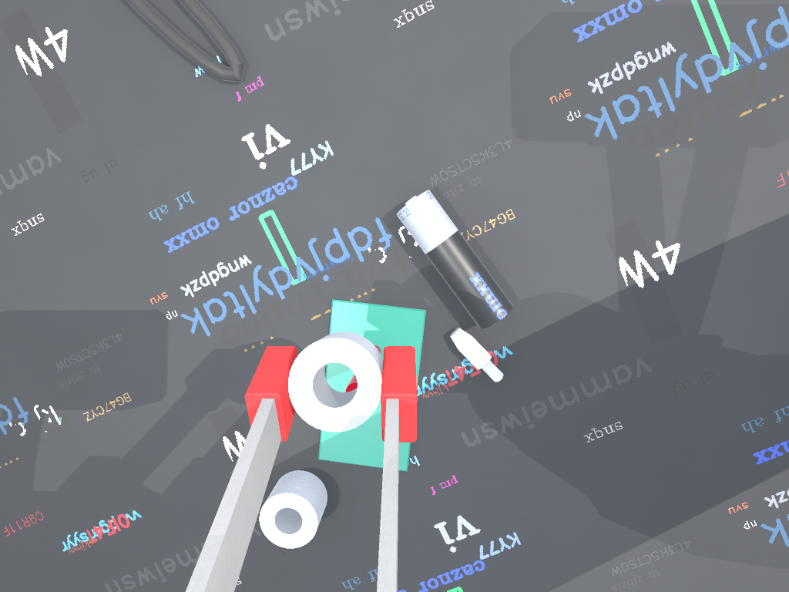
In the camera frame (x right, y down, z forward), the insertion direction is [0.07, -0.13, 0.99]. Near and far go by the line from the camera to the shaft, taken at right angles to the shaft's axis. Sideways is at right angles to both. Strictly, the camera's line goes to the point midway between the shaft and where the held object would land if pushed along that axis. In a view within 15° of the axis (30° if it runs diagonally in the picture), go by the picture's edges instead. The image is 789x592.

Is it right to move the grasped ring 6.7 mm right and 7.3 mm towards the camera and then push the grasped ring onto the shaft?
Not yet. That move goes the wrong way. Swing the grasped ring's tail end 8° away from the camera, pivoting on its leading end. Move the grasped ring 6.7 mm right and 7.3 mm away from the camera. Then push it straight on.
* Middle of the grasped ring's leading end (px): [344, 372]
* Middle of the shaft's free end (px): [355, 392]
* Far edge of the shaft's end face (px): [350, 401]
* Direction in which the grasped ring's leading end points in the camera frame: [0.02, 0.00, 1.00]
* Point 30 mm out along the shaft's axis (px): [339, 425]
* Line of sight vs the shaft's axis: 21°
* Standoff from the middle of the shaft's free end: 7.5 mm
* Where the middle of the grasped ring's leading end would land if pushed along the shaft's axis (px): [347, 366]
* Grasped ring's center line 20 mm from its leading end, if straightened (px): [332, 391]
